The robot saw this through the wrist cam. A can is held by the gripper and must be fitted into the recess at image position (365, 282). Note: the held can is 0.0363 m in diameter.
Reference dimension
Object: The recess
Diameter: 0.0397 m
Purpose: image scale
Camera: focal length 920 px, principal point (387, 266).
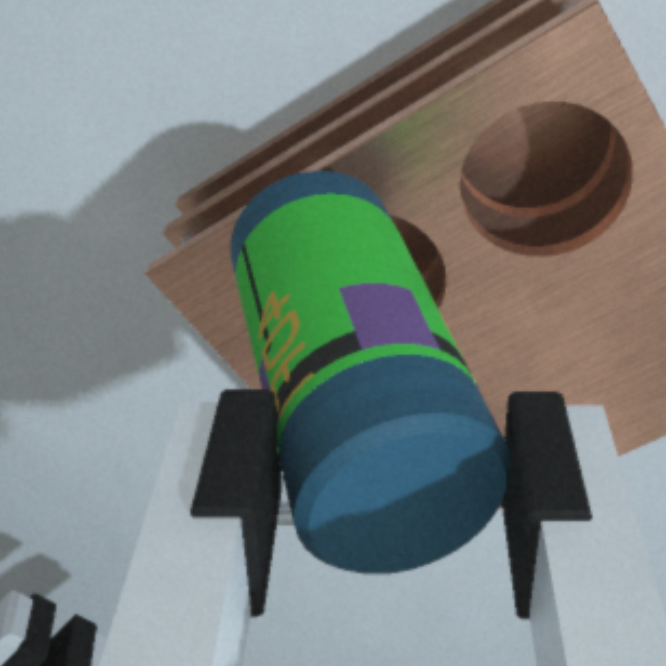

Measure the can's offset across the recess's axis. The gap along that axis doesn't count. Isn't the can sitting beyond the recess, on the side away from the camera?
No
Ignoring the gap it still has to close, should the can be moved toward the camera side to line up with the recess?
No
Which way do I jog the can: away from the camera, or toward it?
away
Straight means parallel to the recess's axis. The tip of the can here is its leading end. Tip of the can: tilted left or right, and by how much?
Left by 16°
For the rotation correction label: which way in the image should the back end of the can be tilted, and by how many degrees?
Left, 16°
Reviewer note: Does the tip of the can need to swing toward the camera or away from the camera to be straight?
The tip needs to swing 3° away from the camera.
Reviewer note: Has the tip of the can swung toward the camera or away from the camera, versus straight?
The tip has swung 3° toward the camera.
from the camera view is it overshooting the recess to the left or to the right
to the left
